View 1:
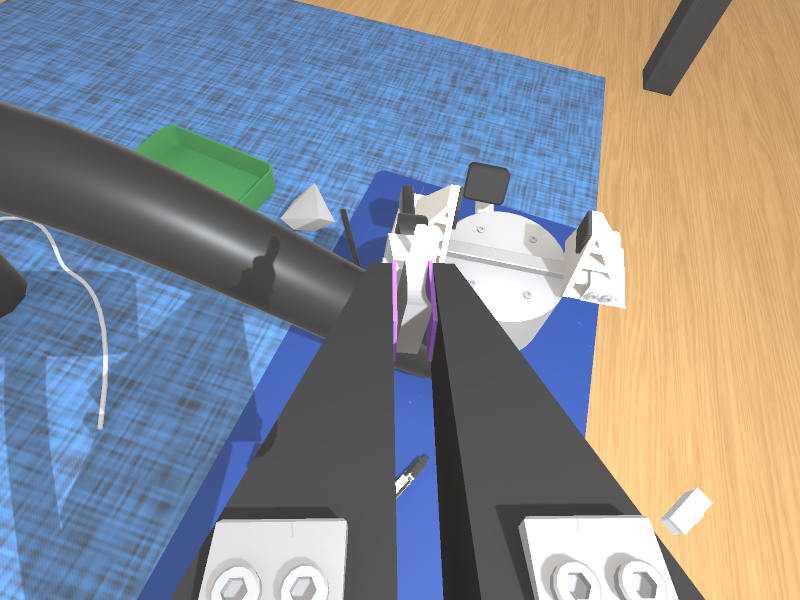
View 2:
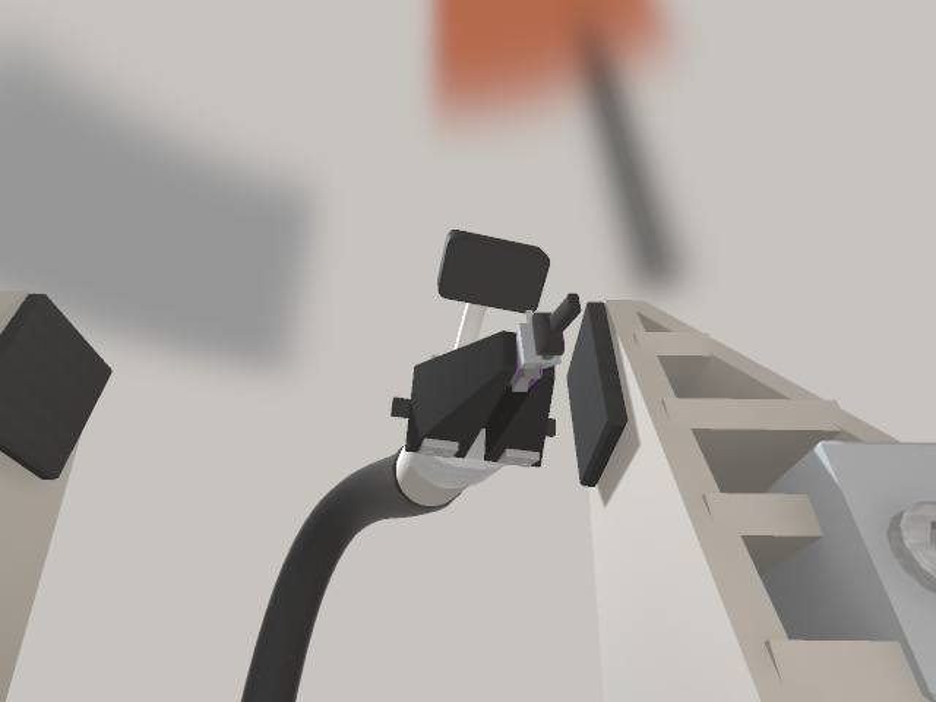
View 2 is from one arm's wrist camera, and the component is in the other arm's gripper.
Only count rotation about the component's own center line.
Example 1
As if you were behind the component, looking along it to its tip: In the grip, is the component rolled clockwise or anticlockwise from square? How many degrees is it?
clockwise, 8°
